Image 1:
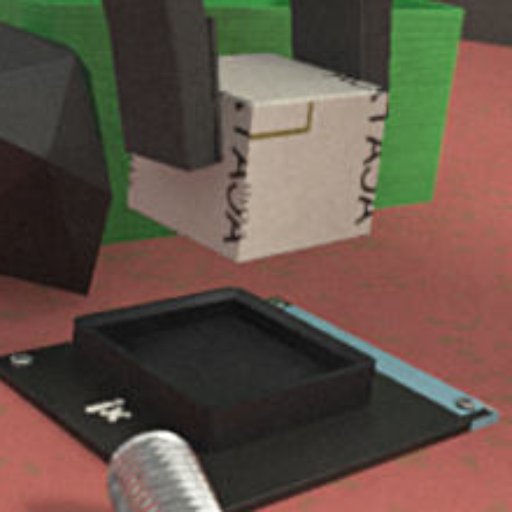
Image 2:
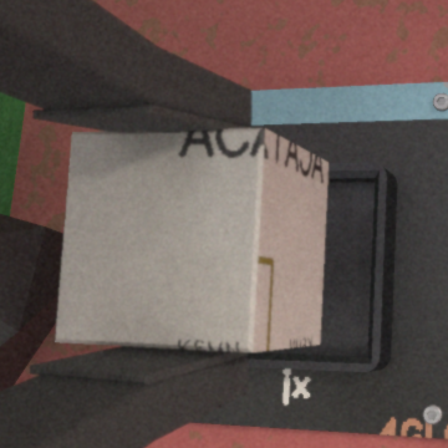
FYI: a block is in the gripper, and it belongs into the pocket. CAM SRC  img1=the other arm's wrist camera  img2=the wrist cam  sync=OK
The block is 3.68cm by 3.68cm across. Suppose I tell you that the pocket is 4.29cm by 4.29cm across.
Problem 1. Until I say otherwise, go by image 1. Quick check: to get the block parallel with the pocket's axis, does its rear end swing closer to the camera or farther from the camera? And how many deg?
2° farther

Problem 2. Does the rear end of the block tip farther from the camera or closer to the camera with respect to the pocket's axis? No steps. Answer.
closer

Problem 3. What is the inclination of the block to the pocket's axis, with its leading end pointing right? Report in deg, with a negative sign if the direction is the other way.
1

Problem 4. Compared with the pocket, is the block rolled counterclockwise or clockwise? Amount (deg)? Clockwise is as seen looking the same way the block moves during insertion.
1° clockwise

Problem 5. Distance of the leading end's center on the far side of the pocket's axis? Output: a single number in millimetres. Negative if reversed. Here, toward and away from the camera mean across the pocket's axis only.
-1.7
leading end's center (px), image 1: [247, 222]
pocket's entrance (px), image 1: [224, 339]
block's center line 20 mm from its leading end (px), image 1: [256, 131]
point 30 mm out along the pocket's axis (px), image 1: [240, 210]
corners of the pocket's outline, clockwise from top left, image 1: [89, 321], [234, 291], [361, 359], [211, 400]
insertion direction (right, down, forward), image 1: [-0.12, 0.96, 0.24]
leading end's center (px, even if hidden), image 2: [241, 251]
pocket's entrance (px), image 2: [284, 264]
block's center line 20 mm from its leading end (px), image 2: [192, 242]
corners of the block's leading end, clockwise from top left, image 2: [170, 167], [326, 166], [318, 341], [159, 333]
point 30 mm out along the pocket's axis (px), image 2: [226, 250]
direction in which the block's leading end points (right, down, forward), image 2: [0.23, 0.11, 0.97]
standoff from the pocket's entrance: 28.1 mm
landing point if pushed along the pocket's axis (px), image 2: [294, 264]
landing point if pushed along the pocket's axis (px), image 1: [232, 344]

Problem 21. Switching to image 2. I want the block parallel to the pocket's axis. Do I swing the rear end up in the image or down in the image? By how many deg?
2° up

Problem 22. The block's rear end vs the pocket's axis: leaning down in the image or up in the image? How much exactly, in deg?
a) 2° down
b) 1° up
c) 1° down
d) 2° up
a
